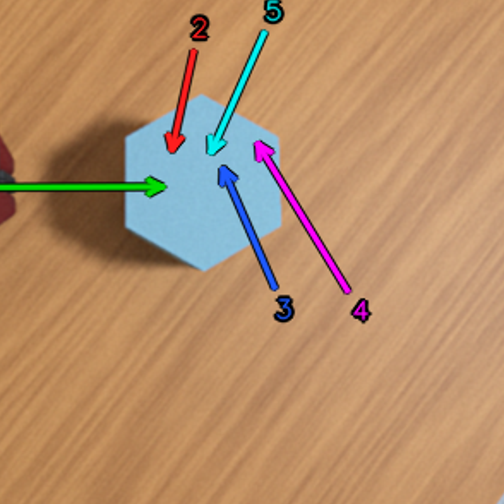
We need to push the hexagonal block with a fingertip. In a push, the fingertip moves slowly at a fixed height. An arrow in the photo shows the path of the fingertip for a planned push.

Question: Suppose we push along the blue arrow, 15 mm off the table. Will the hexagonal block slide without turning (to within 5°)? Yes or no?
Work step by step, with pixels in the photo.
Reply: The push goes from (274, 287) to (223, 168).
In the photo, it goes mostly up.
The center of mass is at (196, 189).
The push's line passes right of the center of mass.
Pushing up, right of the center of mass, turns it counterclockwise.
Answer: No
